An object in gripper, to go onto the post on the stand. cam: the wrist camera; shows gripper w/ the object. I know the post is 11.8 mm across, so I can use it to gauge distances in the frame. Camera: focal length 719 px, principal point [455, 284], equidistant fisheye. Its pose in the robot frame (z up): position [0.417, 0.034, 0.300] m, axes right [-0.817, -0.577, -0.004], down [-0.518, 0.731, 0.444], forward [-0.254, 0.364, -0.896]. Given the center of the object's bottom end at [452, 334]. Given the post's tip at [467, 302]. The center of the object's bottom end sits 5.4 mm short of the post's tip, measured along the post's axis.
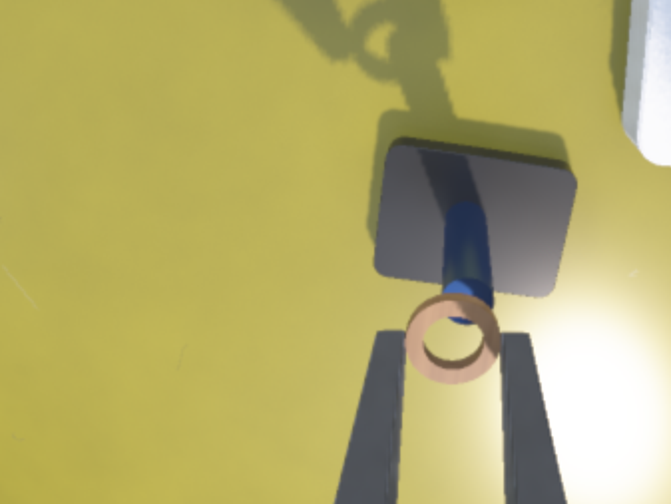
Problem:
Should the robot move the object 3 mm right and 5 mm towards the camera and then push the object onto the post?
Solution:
No. Tilt the object's rear end 3° left, pivoting on its leading end. Then make that move, and slide it straight on.

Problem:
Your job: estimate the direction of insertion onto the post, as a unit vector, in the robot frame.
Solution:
[0.00, 0.00, -1.00]

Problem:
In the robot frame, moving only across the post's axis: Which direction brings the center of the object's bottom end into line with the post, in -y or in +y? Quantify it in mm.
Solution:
6 mm -y

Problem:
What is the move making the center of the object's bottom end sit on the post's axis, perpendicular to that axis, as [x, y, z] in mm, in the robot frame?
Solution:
[0.3, -6.0, 0.0]
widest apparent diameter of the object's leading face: 94 px
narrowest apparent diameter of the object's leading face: 82 px
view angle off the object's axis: 28°
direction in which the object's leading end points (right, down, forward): [-0.04, -0.41, 0.91]
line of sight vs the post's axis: 28°
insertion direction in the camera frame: [0.00, -0.44, 0.90]
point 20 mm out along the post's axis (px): [468, 349]
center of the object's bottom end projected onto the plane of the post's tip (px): [452, 322]
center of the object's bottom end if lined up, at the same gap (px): [468, 313]
